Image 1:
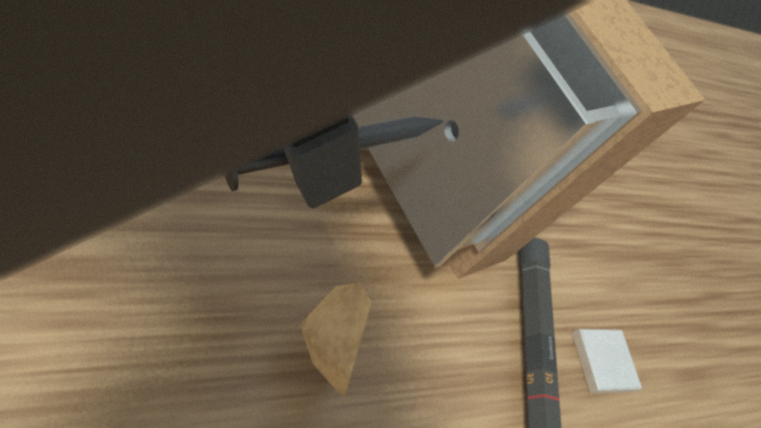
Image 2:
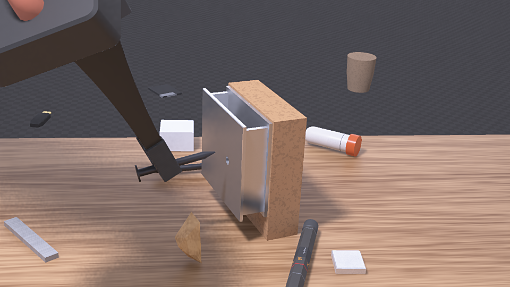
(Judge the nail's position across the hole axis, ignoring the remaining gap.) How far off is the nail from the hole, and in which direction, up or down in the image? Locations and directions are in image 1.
2.9 mm up
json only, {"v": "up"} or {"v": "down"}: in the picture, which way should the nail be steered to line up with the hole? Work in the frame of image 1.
{"v": "down"}
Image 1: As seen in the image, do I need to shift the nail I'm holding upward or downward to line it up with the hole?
downward
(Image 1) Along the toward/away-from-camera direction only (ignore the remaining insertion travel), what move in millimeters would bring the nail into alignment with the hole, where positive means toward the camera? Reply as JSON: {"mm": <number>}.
{"mm": -8.2}
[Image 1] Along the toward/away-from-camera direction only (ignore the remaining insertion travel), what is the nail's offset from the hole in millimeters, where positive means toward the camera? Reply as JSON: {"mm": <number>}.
{"mm": 8.2}
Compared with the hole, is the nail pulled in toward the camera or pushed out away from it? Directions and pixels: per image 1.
Pulled in
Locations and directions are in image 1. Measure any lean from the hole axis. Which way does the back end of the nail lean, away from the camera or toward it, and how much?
Away from the camera, 12 degrees.
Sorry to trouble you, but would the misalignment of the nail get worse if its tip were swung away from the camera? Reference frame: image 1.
No
